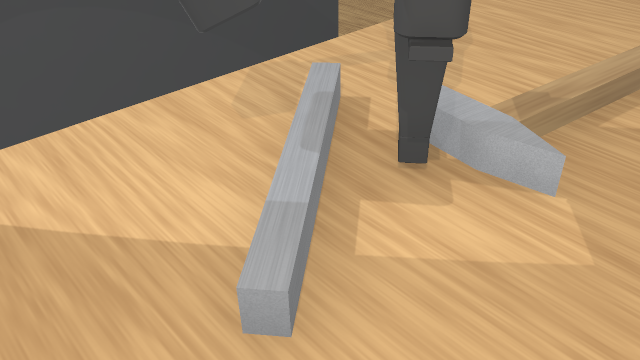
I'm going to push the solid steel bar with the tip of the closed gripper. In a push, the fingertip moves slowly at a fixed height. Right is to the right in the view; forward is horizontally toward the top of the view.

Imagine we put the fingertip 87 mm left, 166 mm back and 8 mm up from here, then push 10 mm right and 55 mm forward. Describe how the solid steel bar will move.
It slides along with almost no turn.
